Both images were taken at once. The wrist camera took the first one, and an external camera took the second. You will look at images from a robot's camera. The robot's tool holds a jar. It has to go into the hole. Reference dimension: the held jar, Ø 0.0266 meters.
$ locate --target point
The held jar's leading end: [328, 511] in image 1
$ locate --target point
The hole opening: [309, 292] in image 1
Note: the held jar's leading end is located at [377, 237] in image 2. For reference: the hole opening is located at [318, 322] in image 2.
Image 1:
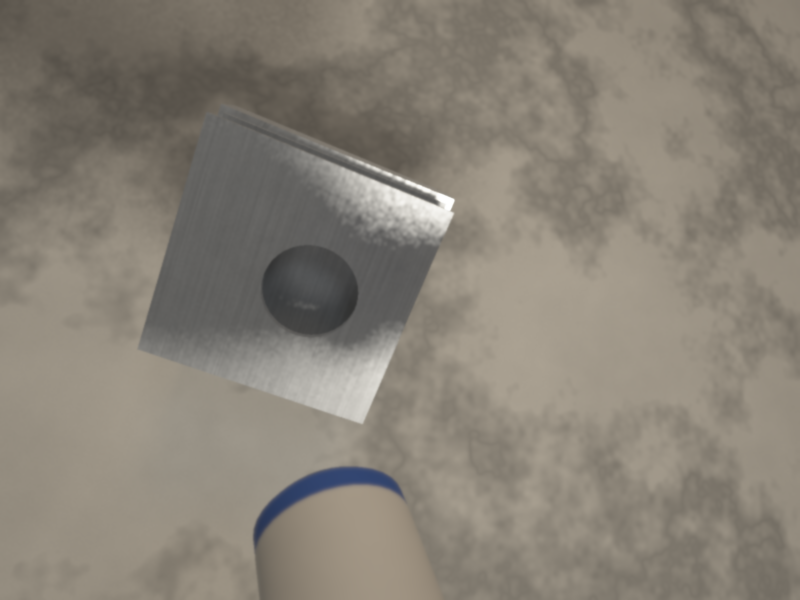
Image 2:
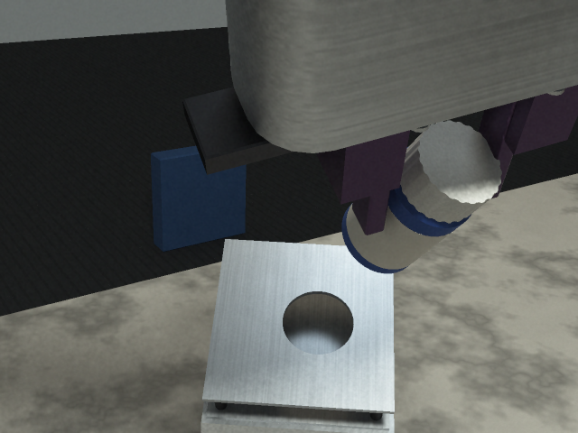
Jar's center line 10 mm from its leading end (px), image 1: [341, 561]
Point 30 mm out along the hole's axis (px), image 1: [295, 327]
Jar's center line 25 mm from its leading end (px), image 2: [414, 203]
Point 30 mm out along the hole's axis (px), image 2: [320, 284]
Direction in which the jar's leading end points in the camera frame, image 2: [-0.34, 0.42, 0.84]
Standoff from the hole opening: 79.4 mm
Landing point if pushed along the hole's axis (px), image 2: [359, 348]
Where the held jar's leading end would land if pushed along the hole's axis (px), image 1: [350, 342]
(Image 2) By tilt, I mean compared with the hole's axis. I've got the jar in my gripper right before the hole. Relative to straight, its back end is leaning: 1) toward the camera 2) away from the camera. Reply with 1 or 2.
1
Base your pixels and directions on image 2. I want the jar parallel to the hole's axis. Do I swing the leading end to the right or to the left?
Right
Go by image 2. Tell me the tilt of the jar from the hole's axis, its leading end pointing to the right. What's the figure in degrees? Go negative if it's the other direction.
-21
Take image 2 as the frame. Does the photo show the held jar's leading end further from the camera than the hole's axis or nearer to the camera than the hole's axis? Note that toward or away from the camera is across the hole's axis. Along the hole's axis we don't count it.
Nearer
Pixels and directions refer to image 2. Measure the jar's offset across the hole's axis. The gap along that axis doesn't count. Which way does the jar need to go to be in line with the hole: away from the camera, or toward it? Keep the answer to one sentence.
It needs to go away from the camera.
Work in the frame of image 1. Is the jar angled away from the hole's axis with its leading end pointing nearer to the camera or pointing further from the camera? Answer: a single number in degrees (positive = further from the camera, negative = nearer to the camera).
-11
